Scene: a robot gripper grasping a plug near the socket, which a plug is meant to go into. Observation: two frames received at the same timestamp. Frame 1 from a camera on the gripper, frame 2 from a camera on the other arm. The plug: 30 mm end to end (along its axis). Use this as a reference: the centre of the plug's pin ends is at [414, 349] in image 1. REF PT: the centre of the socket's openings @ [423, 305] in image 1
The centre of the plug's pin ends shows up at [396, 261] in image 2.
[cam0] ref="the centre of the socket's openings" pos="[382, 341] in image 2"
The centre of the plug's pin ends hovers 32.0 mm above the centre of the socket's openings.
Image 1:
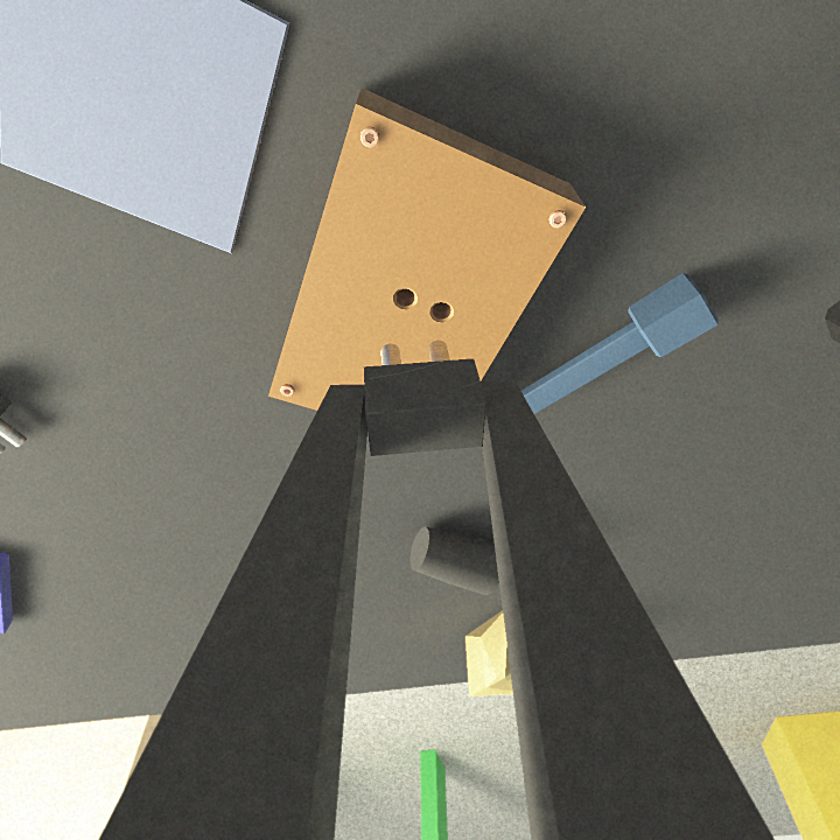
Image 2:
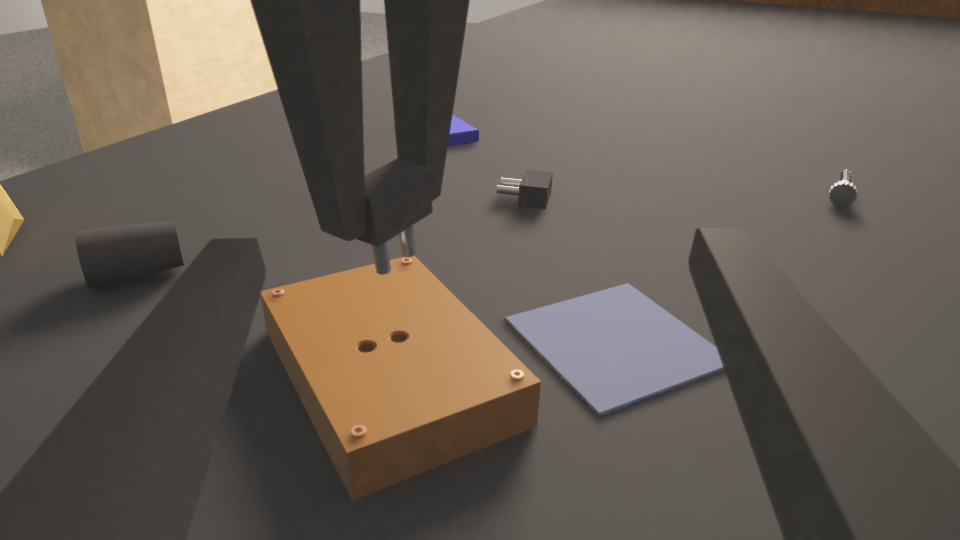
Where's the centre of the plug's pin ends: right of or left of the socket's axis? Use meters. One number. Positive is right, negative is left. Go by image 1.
-0.0028
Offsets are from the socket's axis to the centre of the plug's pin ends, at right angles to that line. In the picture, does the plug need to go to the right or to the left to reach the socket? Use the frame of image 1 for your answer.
It needs to go to the right.
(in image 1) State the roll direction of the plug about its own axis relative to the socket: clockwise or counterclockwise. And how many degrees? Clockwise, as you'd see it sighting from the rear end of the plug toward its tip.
counterclockwise, 23.5 degrees
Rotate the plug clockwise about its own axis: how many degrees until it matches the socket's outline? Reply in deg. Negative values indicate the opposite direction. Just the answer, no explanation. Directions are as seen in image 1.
23.5
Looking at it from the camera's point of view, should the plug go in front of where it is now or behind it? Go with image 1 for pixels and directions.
behind
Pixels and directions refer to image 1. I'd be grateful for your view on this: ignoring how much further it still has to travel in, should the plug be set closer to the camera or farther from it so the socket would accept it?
farther
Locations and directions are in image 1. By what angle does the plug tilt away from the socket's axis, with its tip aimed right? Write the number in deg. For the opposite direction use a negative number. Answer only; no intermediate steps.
-5.2
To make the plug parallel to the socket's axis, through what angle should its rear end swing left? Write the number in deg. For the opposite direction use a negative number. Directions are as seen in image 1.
5.2
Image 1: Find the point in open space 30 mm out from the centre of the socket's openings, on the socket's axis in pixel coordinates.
[425, 363]
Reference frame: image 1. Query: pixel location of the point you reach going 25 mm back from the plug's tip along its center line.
[424, 416]
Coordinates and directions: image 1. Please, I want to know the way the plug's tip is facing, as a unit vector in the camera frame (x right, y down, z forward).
[-0.10, -0.67, 0.73]
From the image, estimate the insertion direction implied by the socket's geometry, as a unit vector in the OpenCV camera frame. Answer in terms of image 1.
[-0.01, -0.65, 0.76]
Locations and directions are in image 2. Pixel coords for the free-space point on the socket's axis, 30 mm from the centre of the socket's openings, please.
[378, 265]
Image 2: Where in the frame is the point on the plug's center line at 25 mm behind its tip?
[385, 191]
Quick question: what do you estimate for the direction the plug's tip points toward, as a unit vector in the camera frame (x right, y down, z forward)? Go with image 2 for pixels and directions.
[0.06, 0.84, 0.53]
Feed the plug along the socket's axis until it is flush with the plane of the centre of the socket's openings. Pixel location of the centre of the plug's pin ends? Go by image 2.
[400, 343]
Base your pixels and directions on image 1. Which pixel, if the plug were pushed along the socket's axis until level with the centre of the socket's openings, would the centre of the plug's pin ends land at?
[414, 288]
